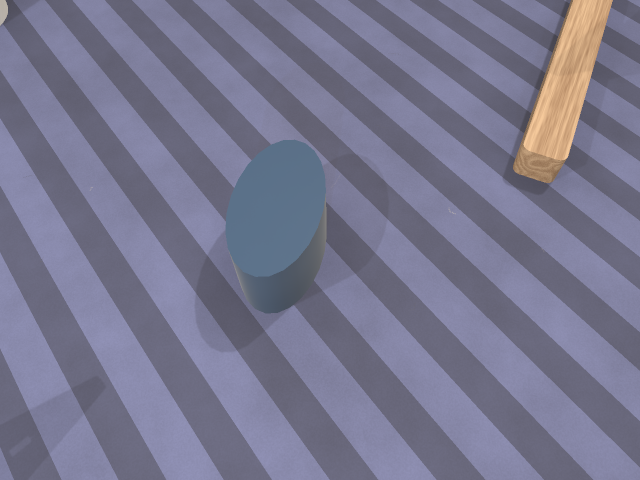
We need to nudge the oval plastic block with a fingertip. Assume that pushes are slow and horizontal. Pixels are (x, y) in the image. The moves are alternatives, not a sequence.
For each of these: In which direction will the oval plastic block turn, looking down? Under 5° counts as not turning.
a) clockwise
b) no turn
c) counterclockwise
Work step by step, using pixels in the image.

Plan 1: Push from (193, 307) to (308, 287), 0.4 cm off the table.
Center of mass: (280, 225)
Looking along the push, its line passes 2.9 cm right of the center of mass.
Pushing on the right turns it counterclockwise.
Answer: c

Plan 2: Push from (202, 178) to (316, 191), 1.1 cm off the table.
Center of mass: (280, 225)
Looking along the push, its line passes 3.1 cm left of the center of mass.
Pushing on the left turns it clockwise.
Answer: a

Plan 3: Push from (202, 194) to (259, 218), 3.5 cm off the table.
Center of mass: (280, 225)
Looking along the push, its line passes 0.8 cm right of the center of mass.
Pushing on the right turns it counterclockwise.
Answer: c

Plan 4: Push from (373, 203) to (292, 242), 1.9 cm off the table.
Center of mass: (280, 225)
Looking along the push, its line passes 1.1 cm left of the center of mass.
Pushing on the left turns it clockwise.
Answer: a

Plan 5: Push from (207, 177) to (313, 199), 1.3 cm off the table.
Center of mass: (280, 225)
Looking along the push, its line passes 2.5 cm left of the center of mass.
Pushing on the left turns it clockwise.
Answer: a
